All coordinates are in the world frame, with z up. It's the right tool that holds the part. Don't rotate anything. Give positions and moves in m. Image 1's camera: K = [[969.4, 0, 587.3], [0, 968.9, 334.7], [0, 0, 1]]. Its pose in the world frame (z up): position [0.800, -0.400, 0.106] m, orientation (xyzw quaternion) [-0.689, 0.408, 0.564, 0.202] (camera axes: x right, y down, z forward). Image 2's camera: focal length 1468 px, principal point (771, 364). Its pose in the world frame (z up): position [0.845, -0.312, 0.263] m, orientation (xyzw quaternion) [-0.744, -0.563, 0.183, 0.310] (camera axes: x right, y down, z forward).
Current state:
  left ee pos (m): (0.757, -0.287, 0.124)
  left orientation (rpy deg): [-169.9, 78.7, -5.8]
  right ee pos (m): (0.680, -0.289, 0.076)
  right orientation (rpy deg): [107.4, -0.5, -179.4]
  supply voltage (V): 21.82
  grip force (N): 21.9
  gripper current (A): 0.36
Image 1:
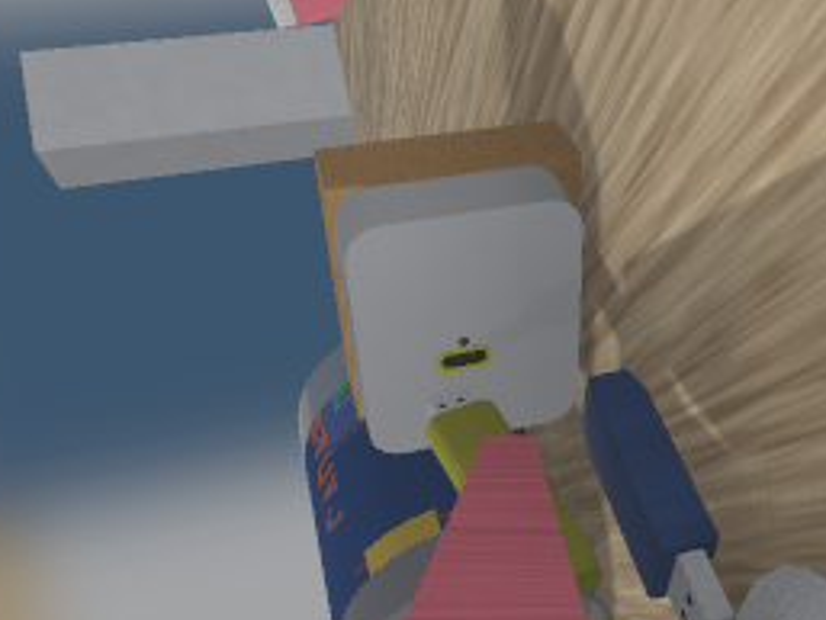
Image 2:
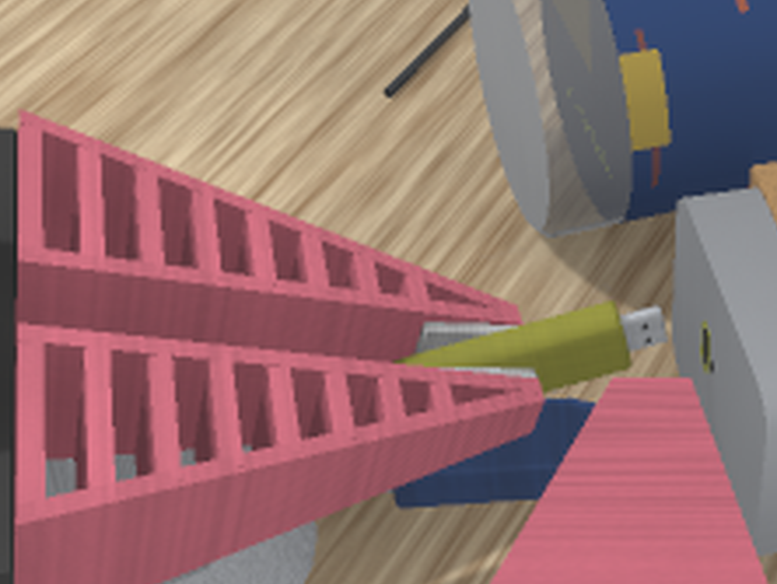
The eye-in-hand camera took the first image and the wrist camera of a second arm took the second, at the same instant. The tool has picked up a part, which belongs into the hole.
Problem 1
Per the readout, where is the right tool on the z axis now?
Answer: 0.076
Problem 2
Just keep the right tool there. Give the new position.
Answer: (0.680, -0.289, 0.076)
